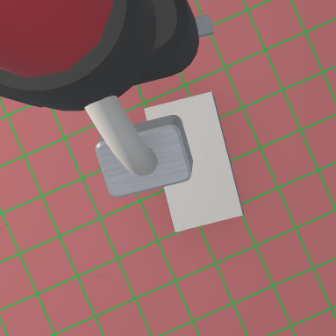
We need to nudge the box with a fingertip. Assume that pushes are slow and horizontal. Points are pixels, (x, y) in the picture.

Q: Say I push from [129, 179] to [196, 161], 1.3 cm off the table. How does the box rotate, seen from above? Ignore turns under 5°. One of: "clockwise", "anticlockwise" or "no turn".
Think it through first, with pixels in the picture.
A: In the picture, it goes mostly right.
The center of mass is at [195, 162].
The push's line passes through the center of mass.
Pushing right, through the center of mass, slides it with almost no turn.
Answer: no turn
